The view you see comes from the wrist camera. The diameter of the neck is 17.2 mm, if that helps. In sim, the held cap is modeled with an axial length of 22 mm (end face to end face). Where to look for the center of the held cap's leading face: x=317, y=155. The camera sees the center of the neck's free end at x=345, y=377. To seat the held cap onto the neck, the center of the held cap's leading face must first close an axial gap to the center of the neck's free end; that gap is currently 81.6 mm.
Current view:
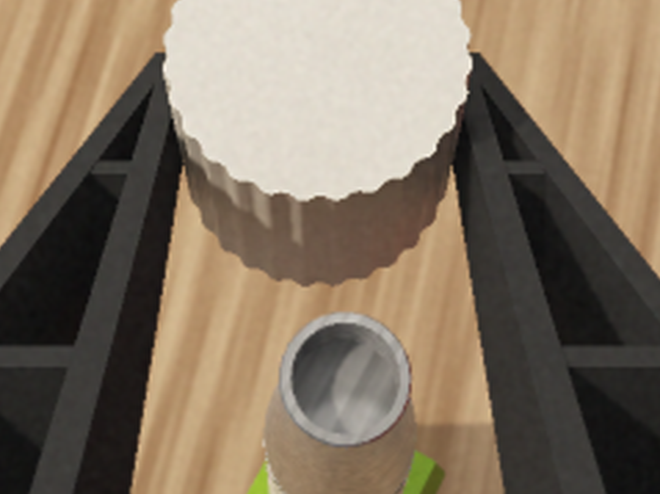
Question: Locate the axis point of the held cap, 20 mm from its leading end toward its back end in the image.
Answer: x=317, y=60

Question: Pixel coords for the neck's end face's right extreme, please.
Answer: x=412, y=377

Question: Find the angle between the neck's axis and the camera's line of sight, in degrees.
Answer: 12.7°

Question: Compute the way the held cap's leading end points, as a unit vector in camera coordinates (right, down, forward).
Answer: [0.00, 0.50, 0.87]

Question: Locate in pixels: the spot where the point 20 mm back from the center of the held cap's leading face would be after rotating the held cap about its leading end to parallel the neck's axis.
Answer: x=319, y=59

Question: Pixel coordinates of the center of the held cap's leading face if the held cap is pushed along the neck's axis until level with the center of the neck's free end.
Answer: x=313, y=377

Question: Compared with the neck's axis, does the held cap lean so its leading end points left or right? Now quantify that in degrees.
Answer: right, 0.4°

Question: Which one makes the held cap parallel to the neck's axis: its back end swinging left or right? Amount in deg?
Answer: right, 0.4°

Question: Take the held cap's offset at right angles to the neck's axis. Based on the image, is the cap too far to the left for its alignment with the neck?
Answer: Yes

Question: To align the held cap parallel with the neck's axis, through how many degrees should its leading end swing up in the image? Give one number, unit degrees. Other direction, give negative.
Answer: -0.2

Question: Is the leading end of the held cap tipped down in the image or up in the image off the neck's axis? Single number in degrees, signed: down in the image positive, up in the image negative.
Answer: -0.2
